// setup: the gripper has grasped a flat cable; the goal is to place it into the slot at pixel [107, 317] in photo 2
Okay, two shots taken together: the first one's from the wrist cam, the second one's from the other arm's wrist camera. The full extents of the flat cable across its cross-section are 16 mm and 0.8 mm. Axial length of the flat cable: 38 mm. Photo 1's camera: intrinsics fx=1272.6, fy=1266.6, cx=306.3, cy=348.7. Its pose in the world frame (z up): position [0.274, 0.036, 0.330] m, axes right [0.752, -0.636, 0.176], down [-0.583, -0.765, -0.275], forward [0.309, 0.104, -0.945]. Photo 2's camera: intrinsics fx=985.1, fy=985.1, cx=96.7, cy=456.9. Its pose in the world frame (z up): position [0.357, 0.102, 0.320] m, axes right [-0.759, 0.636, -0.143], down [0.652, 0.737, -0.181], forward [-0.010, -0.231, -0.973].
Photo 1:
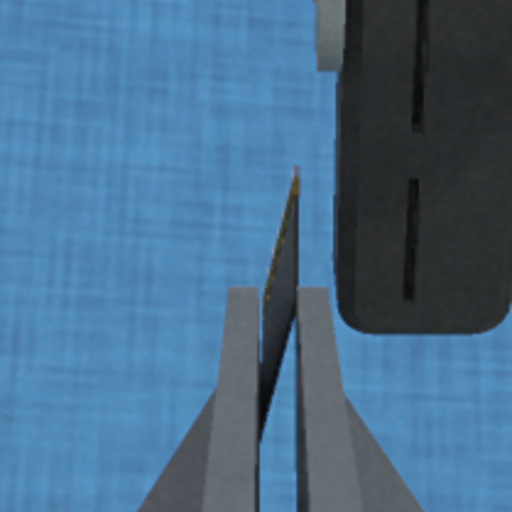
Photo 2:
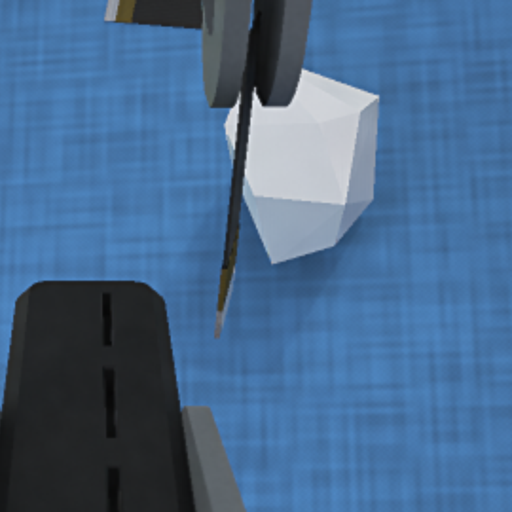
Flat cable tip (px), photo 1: (281, 225)
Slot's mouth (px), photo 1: (411, 242)
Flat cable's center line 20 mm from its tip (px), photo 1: (279, 295)
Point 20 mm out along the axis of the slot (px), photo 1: (427, 312)
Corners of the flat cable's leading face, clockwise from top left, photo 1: (293, 164), (300, 166), (269, 284), (263, 282)
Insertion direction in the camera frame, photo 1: [-0.02, -0.47, 0.88]
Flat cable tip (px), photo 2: (223, 311)
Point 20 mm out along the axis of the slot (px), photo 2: (109, 181)
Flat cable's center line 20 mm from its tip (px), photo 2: (239, 171)
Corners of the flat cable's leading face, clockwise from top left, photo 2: (227, 287), (232, 287), (219, 338), (213, 338)
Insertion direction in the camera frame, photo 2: [-0.01, 0.81, 0.58]
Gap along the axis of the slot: 2.5 mm
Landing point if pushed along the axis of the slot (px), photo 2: (222, 327)
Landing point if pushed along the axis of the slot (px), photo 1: (281, 218)

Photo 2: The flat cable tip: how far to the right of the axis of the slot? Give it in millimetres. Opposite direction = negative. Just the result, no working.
16.5

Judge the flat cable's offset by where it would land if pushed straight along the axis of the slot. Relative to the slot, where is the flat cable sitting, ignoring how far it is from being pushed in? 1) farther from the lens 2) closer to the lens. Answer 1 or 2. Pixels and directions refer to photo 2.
2

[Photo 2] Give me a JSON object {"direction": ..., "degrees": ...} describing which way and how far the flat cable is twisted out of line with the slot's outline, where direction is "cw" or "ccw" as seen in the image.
{"direction": "cw", "degrees": 13}

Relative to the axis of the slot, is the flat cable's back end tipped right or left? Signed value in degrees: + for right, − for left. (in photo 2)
1

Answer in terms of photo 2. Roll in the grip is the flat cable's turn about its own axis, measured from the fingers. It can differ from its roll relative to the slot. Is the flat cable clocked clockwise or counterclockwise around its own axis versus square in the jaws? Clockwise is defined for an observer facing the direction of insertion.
Clockwise

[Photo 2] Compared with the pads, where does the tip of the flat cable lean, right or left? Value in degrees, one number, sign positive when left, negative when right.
1

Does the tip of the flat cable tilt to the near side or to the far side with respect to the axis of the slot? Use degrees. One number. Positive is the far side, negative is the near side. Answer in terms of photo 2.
0
